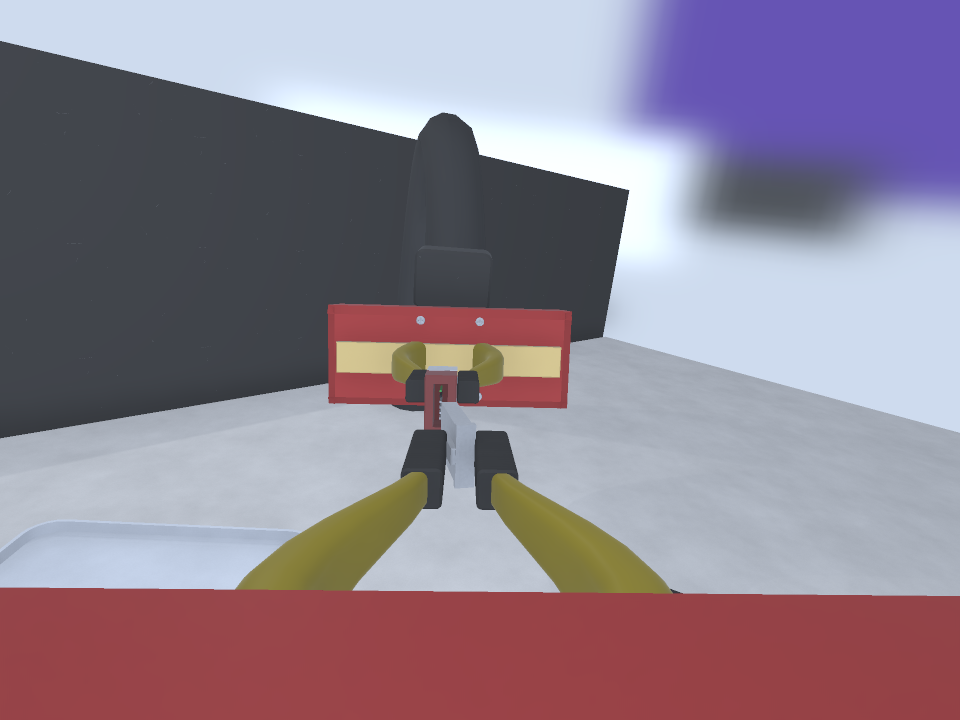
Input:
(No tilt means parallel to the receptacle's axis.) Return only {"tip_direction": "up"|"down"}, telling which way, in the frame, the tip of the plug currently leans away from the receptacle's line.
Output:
{"tip_direction": "up"}
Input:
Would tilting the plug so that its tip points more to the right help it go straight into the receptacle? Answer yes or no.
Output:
yes
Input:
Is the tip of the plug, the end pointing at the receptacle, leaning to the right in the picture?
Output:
No
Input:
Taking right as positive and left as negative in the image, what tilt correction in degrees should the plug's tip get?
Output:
11°
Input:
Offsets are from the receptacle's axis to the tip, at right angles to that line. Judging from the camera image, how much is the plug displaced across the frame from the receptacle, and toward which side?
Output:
3.7 mm toward the right
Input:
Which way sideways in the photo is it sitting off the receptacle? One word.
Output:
right
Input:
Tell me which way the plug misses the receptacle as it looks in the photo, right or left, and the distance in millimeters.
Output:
Right, 3.7 millimeters
